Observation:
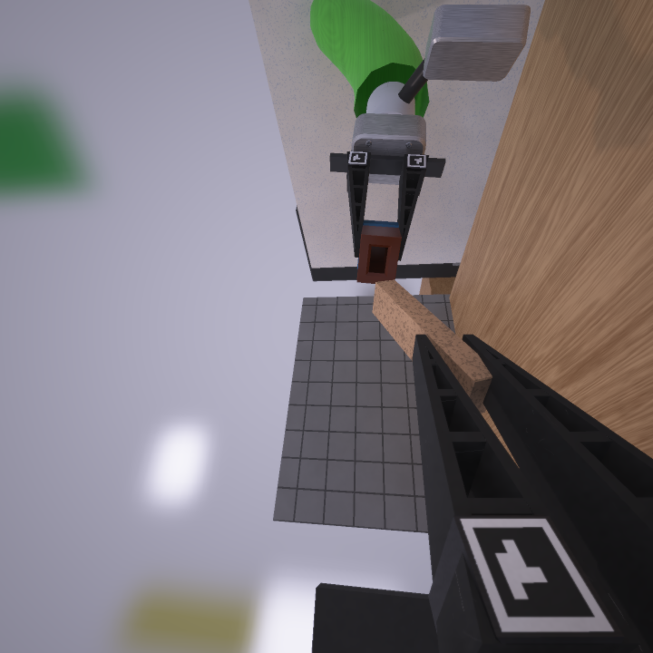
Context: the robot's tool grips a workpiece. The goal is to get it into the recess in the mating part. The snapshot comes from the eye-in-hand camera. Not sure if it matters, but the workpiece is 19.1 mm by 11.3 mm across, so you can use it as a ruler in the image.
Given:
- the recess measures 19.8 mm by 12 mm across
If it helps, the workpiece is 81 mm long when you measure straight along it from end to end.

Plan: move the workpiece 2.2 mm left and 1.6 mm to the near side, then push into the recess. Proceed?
No. Tilt the workpiece's tail end 24° left and 8° to the near side, pivoting on its tip. Twist it 2° clockwise, as seen from its tail end. Then make that move, and push it straight in.
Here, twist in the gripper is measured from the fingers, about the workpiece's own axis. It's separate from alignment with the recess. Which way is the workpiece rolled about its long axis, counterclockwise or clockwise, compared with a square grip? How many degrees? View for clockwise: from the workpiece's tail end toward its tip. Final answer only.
1° clockwise
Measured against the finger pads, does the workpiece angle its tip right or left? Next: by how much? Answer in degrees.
17° left
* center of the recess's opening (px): (378, 261)
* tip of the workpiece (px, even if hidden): (382, 296)
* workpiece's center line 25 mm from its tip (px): (404, 318)
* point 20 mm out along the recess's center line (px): (378, 269)
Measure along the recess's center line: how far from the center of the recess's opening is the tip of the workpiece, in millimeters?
Hard to tell from this far: about 60 to 85 mm. A closer look would settle it.
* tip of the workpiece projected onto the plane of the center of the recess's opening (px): (381, 262)
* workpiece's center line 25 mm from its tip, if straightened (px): (383, 315)
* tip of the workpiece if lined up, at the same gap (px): (378, 293)
